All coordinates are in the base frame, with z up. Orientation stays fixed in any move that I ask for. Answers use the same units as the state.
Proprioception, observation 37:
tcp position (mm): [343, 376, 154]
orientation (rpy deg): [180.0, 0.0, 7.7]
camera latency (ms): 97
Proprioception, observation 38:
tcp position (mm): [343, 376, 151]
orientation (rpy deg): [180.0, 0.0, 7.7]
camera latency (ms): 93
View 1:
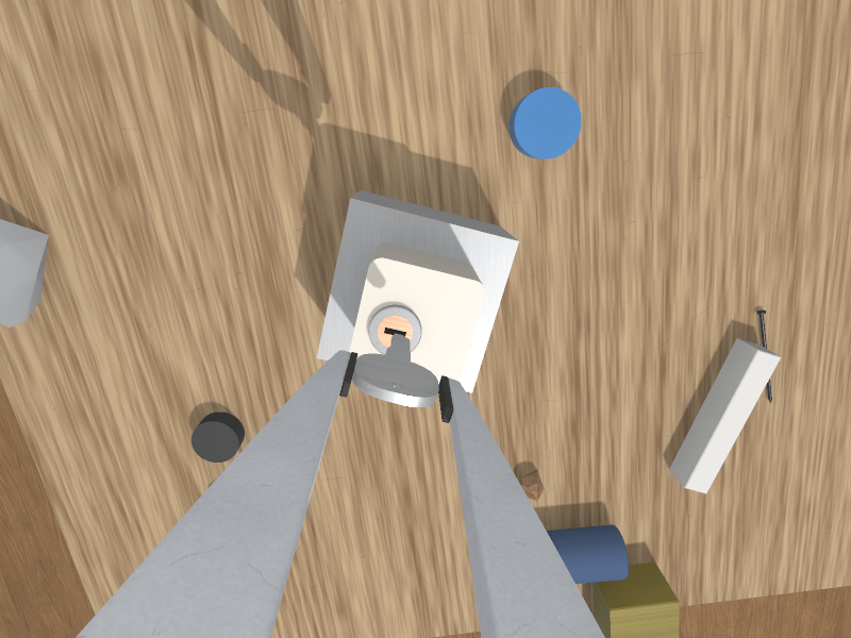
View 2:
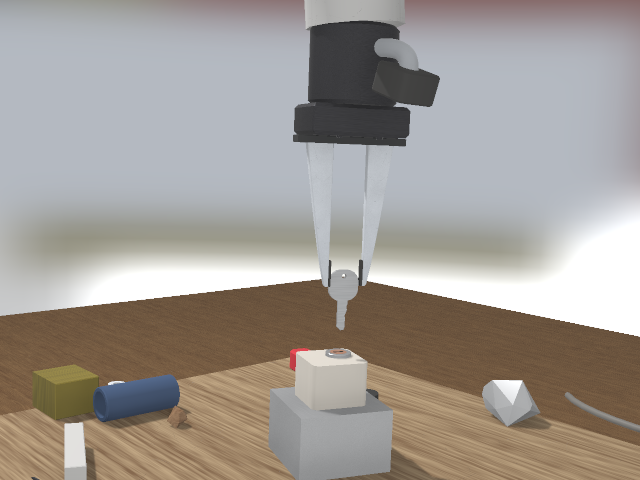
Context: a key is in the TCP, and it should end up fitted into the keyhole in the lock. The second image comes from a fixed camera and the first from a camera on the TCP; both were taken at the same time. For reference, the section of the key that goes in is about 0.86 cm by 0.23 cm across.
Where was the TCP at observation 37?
[343, 376, 154]
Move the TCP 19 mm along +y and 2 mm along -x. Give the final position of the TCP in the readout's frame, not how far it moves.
[341, 395, 151]
